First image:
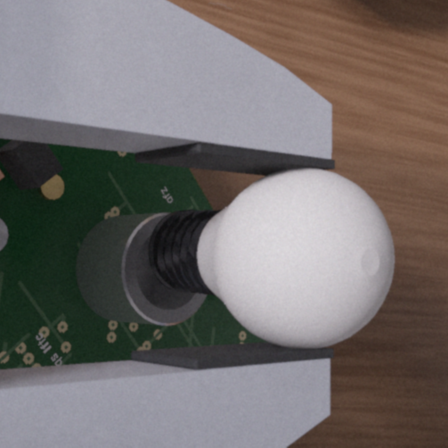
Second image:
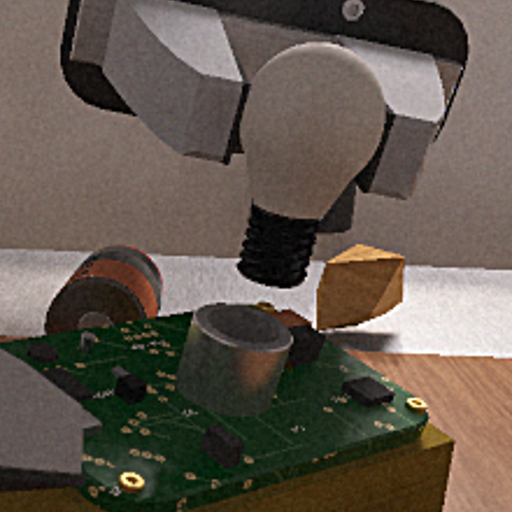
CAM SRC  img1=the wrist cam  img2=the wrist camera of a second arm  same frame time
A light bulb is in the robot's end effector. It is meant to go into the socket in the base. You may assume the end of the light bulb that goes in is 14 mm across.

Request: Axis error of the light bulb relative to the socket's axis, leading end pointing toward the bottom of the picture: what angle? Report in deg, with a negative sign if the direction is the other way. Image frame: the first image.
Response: -3
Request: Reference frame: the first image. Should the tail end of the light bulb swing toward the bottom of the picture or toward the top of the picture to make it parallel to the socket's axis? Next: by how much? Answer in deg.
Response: up, 3°
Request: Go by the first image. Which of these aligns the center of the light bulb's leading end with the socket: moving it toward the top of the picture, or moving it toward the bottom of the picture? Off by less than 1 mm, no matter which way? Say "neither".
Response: down
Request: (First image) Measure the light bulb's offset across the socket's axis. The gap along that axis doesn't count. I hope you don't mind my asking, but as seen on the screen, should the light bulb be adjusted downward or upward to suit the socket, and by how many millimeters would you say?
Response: Downward, 3.2 mm
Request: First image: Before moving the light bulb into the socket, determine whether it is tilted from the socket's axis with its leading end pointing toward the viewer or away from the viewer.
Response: away
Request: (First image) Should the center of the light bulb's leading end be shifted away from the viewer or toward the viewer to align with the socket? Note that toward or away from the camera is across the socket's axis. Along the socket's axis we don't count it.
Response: away
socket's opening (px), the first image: (170, 268)
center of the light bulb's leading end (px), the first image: (180, 250)
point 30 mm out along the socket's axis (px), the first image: (287, 270)
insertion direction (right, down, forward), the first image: [-0.71, 0.03, 0.70]
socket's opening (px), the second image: (243, 325)
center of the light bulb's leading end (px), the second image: (270, 275)
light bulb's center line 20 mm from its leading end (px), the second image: (296, 174)
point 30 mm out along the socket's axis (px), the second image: (290, 178)
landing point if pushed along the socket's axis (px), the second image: (256, 317)
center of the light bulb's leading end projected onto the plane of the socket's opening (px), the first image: (148, 250)
